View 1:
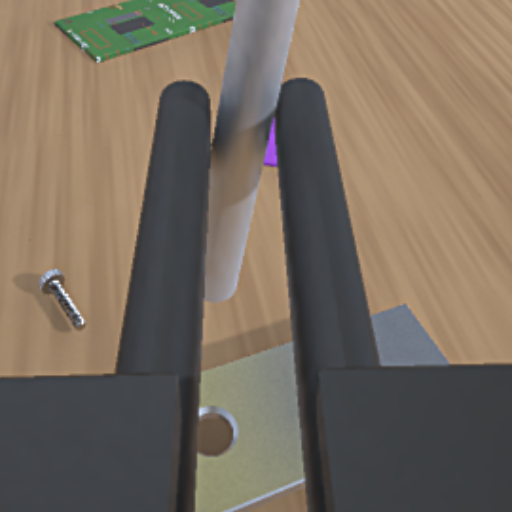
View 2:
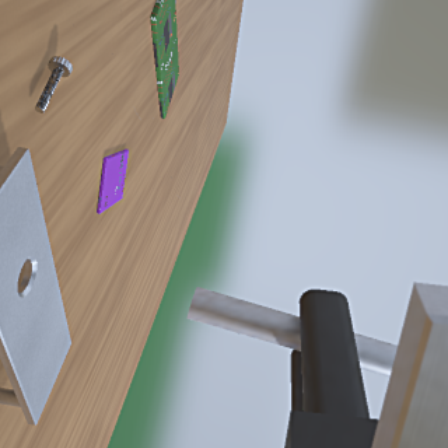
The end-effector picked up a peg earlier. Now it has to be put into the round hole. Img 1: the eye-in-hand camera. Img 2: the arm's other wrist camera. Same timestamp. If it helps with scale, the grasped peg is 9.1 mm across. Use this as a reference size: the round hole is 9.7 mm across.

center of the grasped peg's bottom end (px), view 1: [212, 282]
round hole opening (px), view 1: [211, 430]
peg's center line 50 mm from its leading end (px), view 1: [255, 61]
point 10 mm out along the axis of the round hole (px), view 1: [213, 401]
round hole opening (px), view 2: [27, 276]
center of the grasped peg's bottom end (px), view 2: [192, 302]
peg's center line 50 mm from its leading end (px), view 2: [363, 352]
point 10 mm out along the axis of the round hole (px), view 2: [64, 283]
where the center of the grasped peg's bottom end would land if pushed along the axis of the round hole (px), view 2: [27, 272]
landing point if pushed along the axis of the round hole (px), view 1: [205, 430]
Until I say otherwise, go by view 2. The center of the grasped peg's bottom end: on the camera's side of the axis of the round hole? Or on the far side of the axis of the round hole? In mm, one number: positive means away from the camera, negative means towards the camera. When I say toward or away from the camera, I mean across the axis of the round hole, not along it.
-1
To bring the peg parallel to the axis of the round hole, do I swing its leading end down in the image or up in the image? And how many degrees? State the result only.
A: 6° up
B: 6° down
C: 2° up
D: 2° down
B
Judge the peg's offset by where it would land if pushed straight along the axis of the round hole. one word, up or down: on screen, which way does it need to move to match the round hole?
down
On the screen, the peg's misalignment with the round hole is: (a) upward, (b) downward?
(a) upward
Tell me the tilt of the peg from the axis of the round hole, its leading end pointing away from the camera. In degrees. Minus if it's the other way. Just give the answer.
-2
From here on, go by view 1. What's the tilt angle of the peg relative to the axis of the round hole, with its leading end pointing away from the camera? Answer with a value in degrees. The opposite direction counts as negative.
2
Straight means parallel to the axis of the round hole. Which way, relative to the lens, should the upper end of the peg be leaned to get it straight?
Away from the lens
